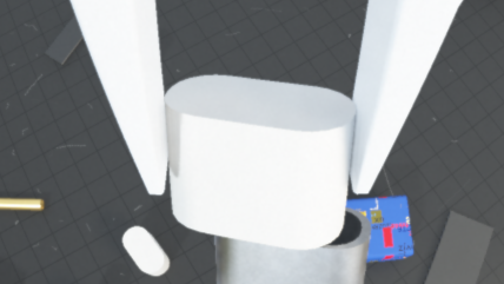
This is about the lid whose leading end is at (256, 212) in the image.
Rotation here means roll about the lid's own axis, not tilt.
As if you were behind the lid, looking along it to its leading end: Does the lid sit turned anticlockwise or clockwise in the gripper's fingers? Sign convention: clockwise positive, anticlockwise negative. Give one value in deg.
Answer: 17
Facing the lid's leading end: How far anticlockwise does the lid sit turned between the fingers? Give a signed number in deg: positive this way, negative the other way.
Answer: 17
